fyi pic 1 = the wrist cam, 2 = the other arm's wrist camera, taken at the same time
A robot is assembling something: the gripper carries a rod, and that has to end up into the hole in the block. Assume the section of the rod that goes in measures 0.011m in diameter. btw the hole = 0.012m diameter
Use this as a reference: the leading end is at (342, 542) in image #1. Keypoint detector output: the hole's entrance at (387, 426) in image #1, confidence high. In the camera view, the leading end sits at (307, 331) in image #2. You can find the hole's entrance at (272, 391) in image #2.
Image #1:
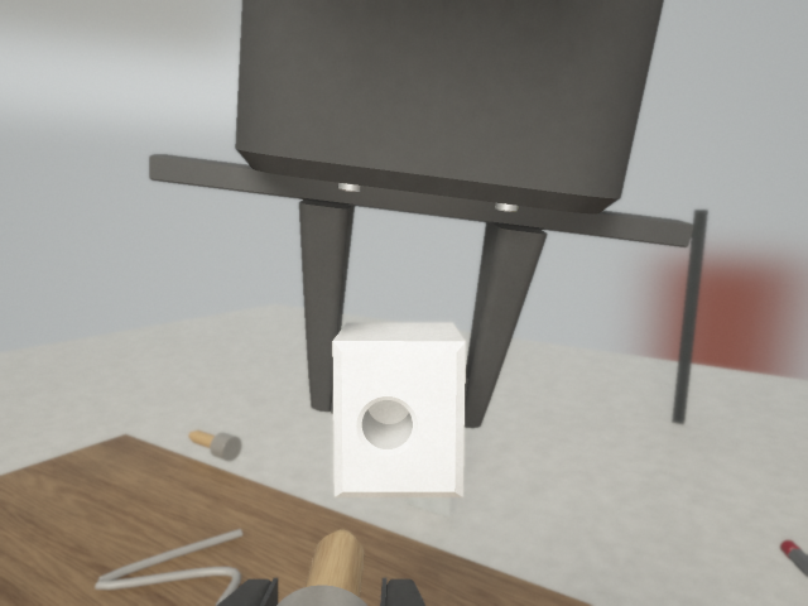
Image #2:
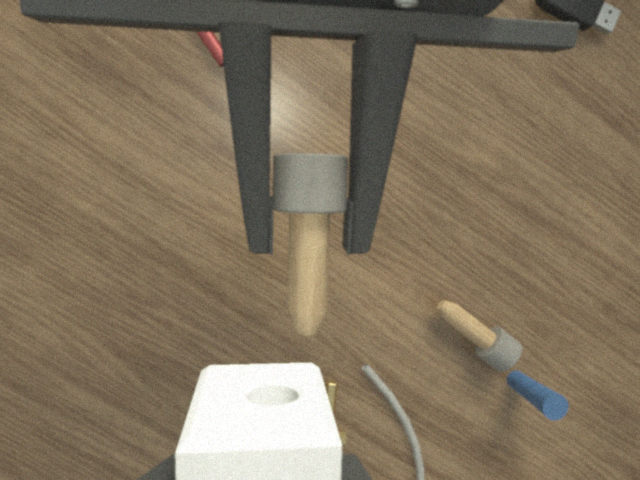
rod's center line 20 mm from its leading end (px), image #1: (332, 591)
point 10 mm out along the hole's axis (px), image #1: (386, 440)
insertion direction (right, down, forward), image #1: [-0.01, -0.11, 0.99]
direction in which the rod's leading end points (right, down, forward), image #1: [-0.01, -0.11, 0.99]
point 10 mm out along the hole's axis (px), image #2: (273, 349)
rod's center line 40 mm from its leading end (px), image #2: (310, 188)
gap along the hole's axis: 5.3 mm
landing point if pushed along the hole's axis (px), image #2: (306, 350)
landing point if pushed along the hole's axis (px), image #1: (344, 531)
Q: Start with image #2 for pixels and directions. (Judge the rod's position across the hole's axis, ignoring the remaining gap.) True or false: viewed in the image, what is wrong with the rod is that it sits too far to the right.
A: True
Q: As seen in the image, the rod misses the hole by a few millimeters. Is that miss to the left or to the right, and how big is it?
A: To the right, 8.4 mm
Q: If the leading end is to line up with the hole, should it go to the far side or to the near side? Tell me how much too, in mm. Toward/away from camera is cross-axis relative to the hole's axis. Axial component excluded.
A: near side, 26.1 mm
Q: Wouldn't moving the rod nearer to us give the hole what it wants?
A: Yes
